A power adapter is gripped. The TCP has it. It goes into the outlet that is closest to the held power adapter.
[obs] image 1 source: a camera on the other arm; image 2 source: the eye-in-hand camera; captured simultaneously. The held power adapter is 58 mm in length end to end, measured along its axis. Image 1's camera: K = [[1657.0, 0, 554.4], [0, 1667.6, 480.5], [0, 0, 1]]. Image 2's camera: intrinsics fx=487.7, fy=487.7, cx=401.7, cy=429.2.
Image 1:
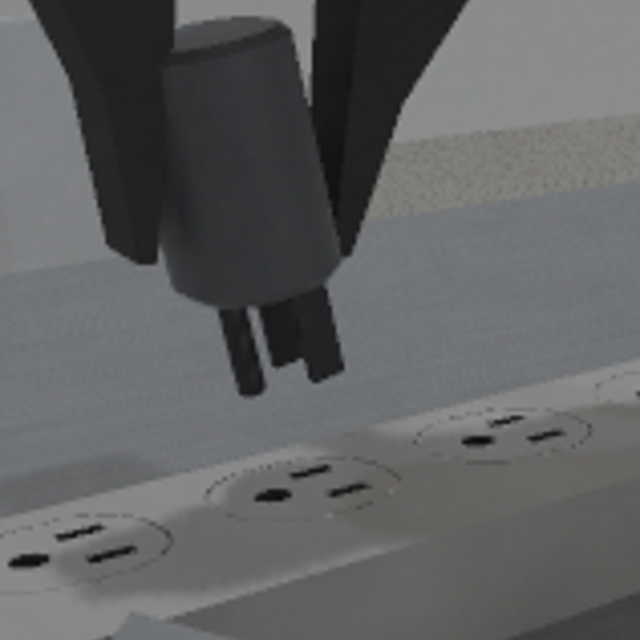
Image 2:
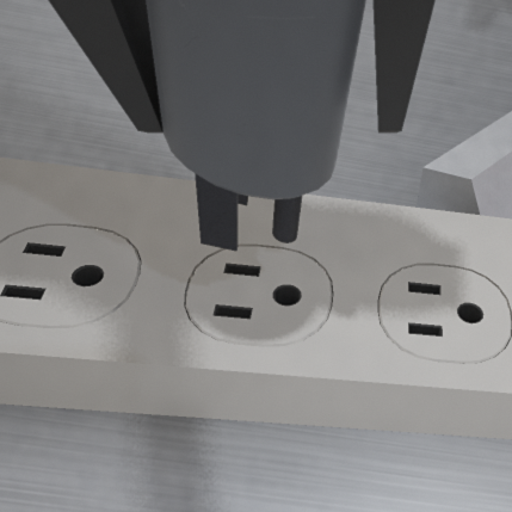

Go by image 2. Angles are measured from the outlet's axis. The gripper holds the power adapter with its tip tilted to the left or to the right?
The tip is tilted to the left.
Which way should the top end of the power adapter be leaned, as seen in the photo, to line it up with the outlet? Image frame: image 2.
Left
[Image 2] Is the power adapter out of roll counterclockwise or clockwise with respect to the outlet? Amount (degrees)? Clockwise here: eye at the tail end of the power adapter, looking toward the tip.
counterclockwise, 0.6°
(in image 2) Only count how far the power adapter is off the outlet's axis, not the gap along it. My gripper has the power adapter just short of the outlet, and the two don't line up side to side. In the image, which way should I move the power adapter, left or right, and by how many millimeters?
Left, 0.7 mm
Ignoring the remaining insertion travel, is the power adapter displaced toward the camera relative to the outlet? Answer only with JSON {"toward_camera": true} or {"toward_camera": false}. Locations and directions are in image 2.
{"toward_camera": true}
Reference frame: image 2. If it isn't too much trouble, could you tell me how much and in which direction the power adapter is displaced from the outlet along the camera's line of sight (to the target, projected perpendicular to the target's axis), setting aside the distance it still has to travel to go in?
1.8 mm toward the camera
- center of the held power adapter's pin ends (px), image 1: (283, 380)
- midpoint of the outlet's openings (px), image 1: (303, 487)
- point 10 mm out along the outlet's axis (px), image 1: (298, 432)
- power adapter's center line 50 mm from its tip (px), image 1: (211, 86)
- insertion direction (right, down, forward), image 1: [0.04, 0.94, 0.33]
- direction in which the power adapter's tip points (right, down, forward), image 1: [0.15, 0.89, 0.42]
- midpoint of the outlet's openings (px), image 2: (260, 292)
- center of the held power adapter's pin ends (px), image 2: (253, 229)
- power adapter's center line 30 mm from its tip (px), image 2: (259, 58)
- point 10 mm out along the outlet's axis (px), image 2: (255, 258)
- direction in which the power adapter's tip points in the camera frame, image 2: [-0.28, 0.45, 0.84]
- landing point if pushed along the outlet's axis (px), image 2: (265, 298)
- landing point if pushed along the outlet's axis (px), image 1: (292, 487)
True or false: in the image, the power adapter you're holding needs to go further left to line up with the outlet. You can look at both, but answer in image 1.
False
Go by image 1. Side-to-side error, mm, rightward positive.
-1.8 mm
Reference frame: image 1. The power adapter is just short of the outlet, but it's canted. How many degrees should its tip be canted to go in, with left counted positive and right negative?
+7.8°
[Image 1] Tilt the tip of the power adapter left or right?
Left
